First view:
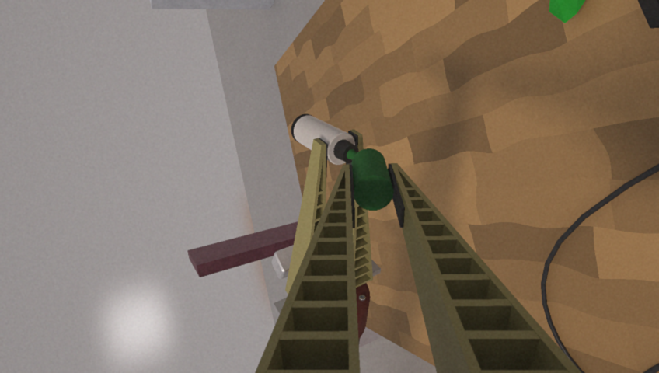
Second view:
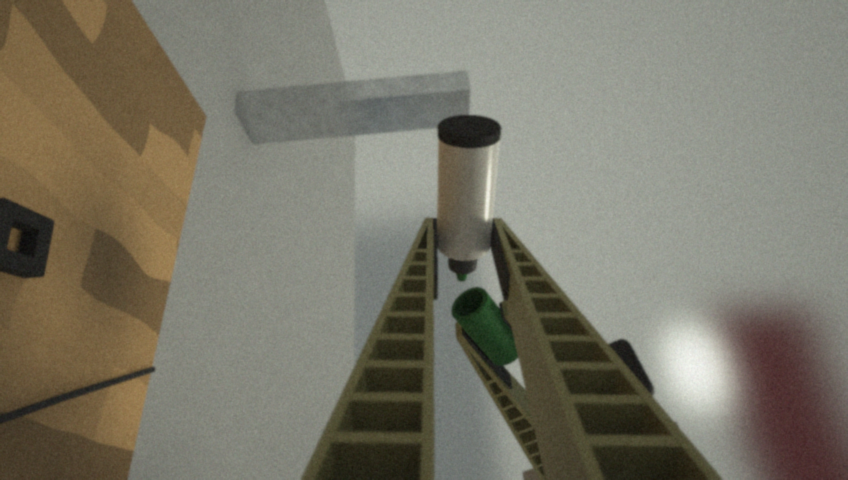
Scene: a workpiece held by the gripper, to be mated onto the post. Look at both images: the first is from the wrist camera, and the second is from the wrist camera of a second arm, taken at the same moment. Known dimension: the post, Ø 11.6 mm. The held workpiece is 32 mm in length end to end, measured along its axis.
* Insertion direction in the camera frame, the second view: [0.00, -0.84, -0.55]
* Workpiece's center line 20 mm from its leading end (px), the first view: [371, 181]
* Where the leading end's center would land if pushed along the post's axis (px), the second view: [470, 274]
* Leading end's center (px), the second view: [468, 302]
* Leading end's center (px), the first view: [368, 164]
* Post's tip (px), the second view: [461, 278]
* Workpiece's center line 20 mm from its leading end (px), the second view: [493, 332]
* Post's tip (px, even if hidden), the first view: [357, 157]
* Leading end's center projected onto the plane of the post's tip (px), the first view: [352, 155]
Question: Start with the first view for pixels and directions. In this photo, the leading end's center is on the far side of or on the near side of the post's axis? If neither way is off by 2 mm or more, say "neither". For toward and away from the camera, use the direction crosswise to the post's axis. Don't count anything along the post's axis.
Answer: Near side
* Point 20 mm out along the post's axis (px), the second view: [459, 318]
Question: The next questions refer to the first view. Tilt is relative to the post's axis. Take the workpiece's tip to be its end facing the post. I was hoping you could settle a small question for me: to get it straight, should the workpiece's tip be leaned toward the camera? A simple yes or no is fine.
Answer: Yes
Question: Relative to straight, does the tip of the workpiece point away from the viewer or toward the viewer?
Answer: away
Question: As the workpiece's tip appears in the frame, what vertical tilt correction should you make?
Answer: Tip tilted down
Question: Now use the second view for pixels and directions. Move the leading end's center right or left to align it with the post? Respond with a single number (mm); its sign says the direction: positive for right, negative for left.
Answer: -3.3
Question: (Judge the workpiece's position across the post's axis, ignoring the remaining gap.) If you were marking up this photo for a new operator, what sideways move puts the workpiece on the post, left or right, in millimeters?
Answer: Left, 3.3 mm
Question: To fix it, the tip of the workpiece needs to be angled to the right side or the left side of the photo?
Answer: It needs to be angled to the right side.
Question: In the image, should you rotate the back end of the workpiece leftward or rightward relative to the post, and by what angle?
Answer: Leftward, 33°
